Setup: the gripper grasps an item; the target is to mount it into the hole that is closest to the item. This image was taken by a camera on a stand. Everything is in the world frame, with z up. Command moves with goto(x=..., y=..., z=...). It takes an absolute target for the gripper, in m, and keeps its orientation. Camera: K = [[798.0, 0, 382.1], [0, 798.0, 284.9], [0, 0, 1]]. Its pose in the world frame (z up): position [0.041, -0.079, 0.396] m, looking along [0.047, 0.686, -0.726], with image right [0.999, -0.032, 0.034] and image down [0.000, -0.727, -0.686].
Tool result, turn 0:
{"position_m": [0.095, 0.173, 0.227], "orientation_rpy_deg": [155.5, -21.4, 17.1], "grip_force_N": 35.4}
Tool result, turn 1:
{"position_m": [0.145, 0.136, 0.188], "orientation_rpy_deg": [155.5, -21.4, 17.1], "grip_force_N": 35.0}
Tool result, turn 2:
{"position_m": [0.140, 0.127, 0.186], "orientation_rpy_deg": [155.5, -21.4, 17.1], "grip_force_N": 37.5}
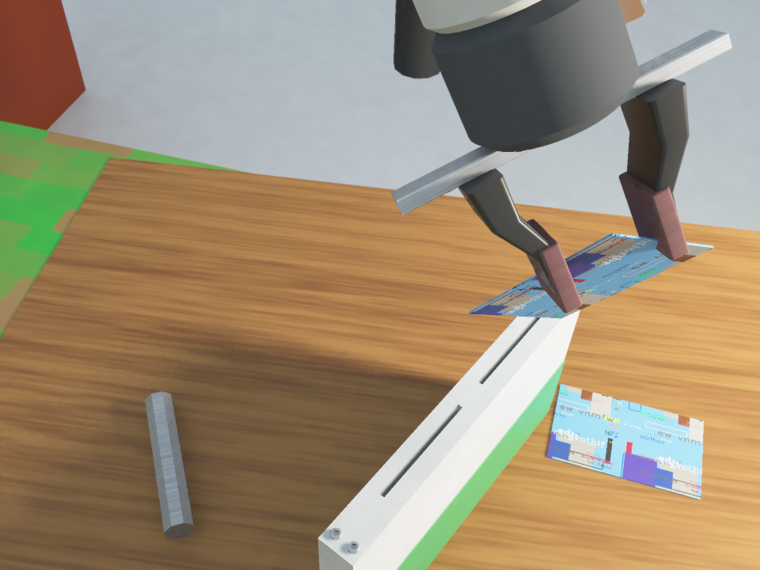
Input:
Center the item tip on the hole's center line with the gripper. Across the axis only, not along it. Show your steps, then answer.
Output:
Now at [0.140, 0.127, 0.186]
Move by [0.001, -0.001, 0.000]
x: 0.140 + 0.001 = 0.141
y: 0.127 - 0.001 = 0.126
z: 0.186 + 0.000 = 0.186
Answer: goto(x=0.141, y=0.126, z=0.186)
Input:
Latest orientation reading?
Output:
[155.5, -21.4, 17.1]
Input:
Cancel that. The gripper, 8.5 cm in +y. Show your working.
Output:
Now at [0.140, 0.127, 0.186]
Move by [0.000, 0.085, 0.000]
x: 0.140 + 0.000 = 0.140
y: 0.127 + 0.085 = 0.212
z: 0.186 + 0.000 = 0.186
Answer: goto(x=0.140, y=0.212, z=0.186)
